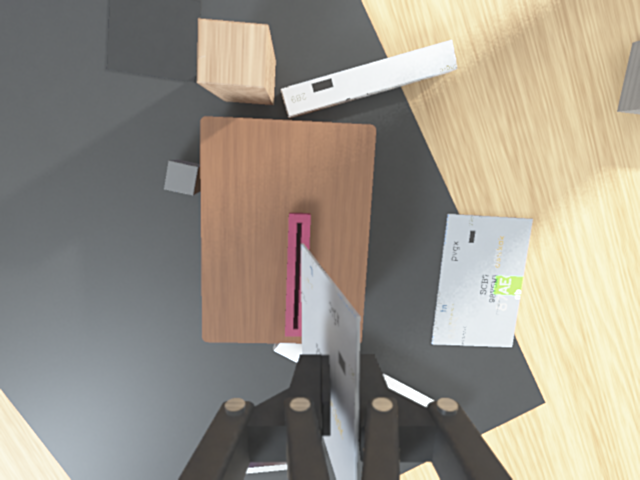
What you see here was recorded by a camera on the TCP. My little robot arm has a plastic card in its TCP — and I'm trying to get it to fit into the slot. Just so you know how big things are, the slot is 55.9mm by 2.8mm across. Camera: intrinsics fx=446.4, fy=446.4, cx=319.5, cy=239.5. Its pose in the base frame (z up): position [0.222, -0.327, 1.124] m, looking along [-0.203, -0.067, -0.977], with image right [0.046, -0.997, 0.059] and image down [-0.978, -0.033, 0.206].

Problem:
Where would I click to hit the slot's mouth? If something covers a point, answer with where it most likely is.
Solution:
(297, 277)
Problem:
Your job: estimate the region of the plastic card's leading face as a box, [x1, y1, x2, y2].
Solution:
[301, 246, 304, 365]
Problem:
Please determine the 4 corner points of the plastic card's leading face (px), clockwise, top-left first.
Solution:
(301, 246), (303, 246), (304, 365), (302, 365)
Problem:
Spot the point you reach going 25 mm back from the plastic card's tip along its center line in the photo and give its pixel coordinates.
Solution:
(312, 330)
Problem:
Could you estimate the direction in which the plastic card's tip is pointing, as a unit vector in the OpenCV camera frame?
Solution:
[-0.18, -0.18, 0.97]
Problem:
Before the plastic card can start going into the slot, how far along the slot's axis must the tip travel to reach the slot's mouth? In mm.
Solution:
41 mm
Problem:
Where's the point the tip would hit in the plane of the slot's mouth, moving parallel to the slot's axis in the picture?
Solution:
(301, 278)
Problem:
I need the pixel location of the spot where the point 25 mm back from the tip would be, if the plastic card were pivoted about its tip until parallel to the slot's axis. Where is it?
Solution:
(304, 332)
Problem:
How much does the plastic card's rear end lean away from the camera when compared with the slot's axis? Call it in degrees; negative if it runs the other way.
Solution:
-1
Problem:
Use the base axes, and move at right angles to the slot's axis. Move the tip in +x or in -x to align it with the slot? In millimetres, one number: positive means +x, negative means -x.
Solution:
1
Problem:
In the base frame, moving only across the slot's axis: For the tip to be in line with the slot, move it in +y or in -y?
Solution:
+y
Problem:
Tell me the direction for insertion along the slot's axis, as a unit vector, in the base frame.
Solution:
[0.00, 0.00, -1.00]
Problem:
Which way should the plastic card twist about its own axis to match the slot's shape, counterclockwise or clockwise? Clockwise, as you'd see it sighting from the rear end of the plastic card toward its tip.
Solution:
Clockwise
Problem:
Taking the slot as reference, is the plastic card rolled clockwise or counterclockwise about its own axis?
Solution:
Counterclockwise
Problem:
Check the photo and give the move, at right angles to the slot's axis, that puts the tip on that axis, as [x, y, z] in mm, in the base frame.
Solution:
[0.8, 1.8, 0.0]
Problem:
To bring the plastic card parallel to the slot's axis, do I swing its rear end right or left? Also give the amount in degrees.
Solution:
Left, 7 deg
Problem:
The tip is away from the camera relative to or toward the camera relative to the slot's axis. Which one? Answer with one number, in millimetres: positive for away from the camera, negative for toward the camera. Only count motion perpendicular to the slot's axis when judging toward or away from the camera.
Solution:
1
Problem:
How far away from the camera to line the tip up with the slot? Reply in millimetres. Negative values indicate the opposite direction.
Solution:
-1
